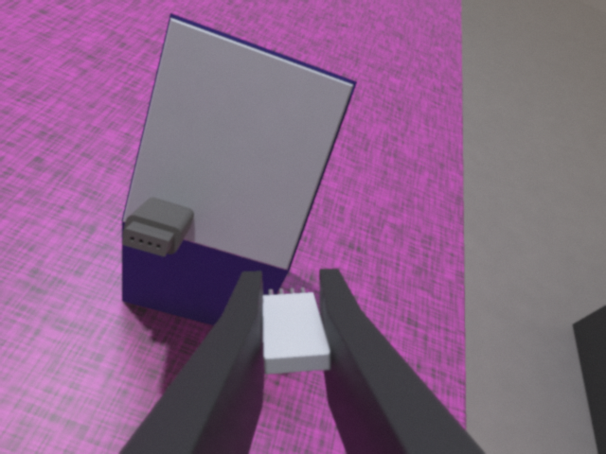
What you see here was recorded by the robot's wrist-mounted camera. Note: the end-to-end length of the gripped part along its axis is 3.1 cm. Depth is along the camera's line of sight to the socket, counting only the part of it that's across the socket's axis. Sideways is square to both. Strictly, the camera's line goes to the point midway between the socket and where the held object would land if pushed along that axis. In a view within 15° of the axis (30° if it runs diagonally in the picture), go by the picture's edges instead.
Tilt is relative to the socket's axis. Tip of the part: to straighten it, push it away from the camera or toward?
Toward
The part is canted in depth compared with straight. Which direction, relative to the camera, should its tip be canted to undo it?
Toward the camera
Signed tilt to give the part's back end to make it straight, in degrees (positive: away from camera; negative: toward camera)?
+3.1°
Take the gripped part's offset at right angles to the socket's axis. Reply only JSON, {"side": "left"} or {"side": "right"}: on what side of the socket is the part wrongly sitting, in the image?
{"side": "right"}
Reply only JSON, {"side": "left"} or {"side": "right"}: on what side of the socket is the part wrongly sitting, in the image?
{"side": "right"}
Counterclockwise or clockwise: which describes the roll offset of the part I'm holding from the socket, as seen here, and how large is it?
Counterclockwise, 20.3°.
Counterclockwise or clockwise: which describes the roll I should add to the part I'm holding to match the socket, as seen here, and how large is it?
Clockwise, 20.3°.
